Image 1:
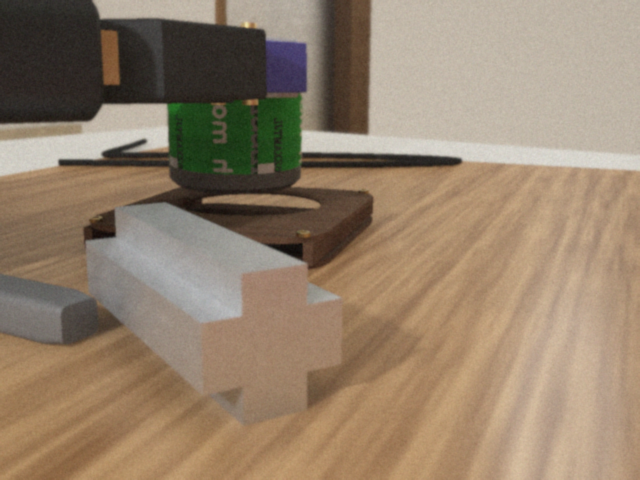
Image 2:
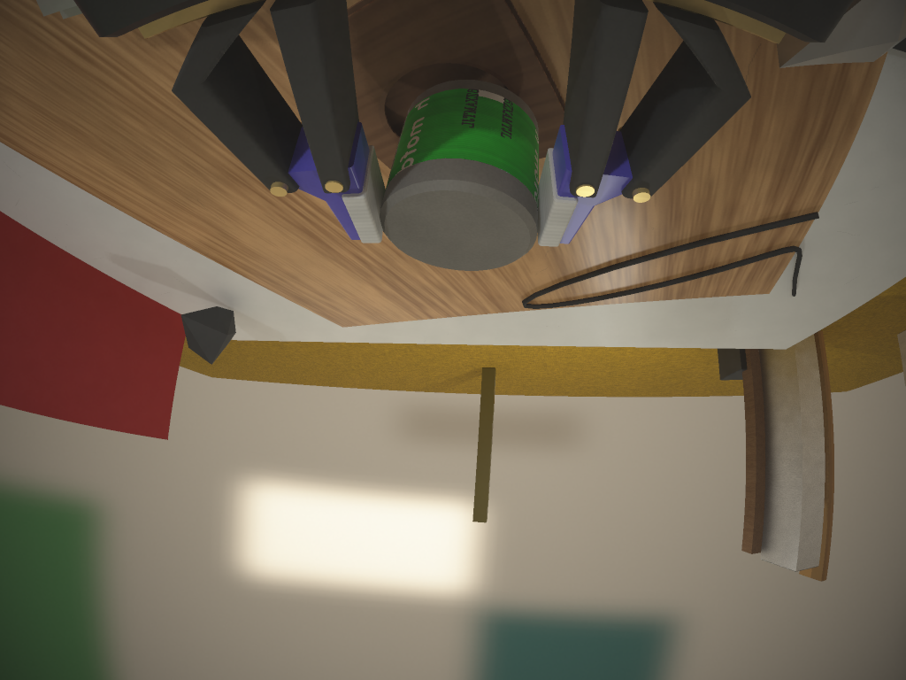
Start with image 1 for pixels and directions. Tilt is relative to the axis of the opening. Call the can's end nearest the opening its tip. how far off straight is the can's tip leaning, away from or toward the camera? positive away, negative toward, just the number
+3°
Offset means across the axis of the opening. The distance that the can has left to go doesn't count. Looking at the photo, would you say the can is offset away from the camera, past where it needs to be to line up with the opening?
Yes
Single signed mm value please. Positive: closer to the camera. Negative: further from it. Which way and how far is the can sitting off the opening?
-6
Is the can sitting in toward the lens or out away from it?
out
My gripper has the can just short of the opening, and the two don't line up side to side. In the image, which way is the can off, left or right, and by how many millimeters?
Left, 6 mm
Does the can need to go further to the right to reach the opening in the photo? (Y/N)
Y
